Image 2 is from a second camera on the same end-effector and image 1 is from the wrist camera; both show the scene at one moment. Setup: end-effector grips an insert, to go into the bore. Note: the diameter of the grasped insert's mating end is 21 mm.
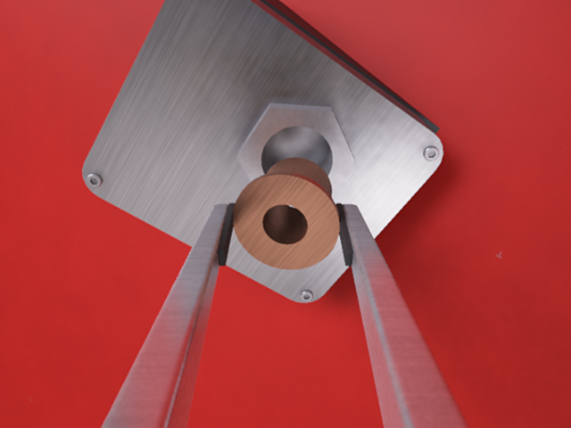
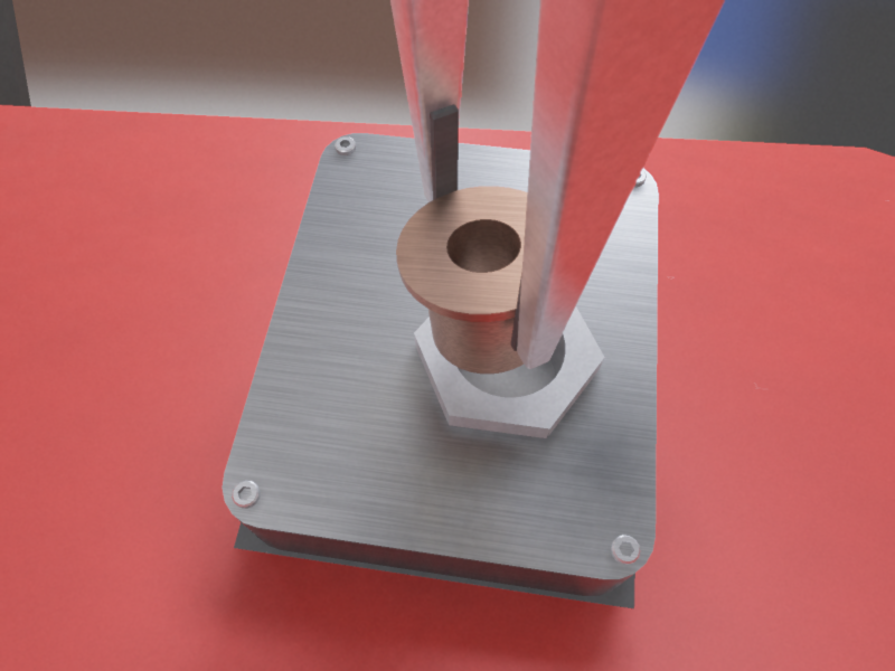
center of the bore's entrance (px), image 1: [297, 161]
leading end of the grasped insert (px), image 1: [297, 190]
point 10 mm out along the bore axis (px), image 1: [297, 173]
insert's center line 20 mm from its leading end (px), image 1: [285, 222]
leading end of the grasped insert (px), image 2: [488, 326]
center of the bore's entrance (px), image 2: [508, 345]
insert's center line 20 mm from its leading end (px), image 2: [484, 251]
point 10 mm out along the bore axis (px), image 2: [512, 320]
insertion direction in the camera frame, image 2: [0.01, 0.47, 0.88]
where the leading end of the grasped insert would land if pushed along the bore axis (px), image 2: [486, 354]
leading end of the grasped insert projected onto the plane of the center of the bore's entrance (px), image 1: [296, 175]
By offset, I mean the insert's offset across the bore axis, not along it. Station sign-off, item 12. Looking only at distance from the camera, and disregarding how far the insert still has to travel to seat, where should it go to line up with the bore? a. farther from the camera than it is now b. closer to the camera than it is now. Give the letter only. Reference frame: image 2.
a
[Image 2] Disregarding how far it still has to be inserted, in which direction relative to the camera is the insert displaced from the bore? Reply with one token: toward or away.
toward
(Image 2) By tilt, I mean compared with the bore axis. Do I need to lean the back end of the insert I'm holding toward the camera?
Yes.
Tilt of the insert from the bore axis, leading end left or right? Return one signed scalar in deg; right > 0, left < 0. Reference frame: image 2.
5.6
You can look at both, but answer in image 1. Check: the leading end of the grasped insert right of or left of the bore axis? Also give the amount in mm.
left, 0.4 mm
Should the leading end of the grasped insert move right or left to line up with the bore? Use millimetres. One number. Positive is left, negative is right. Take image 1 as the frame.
-0.4
